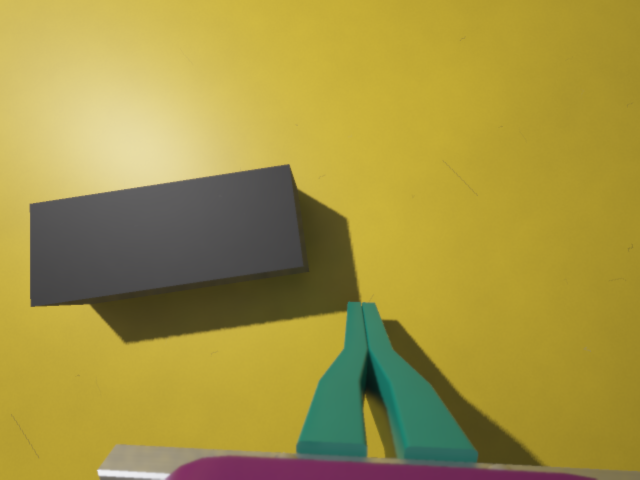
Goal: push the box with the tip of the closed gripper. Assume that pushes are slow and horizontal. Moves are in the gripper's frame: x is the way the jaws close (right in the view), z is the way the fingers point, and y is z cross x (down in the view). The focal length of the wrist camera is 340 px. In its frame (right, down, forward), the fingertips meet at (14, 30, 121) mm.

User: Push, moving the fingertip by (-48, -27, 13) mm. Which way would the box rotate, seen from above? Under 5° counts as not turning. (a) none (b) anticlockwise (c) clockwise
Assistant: b

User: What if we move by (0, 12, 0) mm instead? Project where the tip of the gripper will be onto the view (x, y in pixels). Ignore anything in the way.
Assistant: (359, 353)
